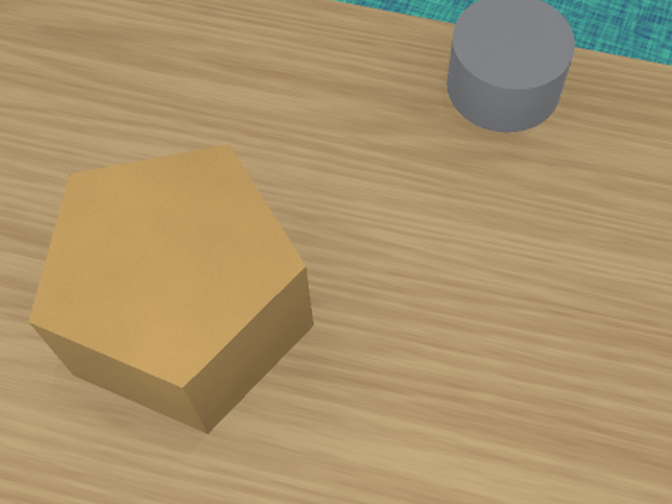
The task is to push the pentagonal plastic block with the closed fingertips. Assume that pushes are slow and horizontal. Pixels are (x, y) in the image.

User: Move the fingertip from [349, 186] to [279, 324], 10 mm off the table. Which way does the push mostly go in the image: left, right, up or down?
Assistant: down

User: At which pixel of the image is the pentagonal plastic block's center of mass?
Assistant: [177, 286]

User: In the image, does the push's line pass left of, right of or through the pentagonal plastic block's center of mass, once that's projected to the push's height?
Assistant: Right of it

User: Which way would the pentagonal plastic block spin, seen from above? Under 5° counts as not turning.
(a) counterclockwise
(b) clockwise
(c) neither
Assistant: b
